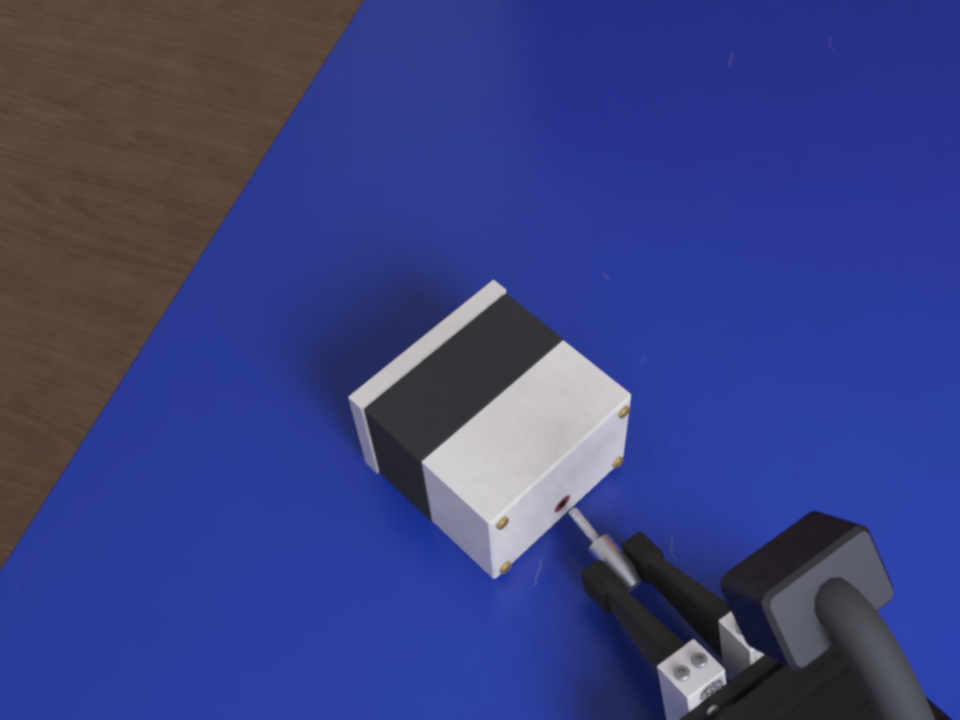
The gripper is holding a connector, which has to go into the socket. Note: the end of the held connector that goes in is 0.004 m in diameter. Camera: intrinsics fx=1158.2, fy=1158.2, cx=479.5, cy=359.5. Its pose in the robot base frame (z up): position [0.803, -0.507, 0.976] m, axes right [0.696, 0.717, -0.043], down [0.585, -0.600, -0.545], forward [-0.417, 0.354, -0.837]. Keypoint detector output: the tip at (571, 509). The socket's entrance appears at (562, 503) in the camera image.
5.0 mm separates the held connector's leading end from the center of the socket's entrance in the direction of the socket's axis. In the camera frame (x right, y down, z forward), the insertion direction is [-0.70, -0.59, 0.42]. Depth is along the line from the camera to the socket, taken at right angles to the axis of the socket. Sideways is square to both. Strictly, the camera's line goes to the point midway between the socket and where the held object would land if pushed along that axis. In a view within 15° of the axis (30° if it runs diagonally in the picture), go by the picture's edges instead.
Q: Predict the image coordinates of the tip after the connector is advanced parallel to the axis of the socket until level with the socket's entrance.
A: (562, 501)
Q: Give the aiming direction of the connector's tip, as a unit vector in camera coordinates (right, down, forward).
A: [-0.57, -0.70, 0.43]
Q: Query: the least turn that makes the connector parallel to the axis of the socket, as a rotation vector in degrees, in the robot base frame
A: [0, -2, 9]
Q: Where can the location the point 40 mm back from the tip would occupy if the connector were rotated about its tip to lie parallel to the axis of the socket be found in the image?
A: (644, 573)
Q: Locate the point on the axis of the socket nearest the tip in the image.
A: (570, 511)
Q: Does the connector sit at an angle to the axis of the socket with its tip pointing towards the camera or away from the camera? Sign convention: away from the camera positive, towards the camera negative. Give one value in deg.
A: 0.9
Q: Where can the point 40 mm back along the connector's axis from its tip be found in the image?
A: (632, 584)
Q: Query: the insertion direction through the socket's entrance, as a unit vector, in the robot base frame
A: [-1.00, 0.00, 0.00]
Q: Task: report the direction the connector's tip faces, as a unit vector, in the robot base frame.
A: [-0.99, 0.16, 0.04]
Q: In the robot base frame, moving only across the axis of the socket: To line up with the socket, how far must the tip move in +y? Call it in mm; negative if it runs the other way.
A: 0
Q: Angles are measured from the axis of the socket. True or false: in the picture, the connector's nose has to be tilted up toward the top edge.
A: False
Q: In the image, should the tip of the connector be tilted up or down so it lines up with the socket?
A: down
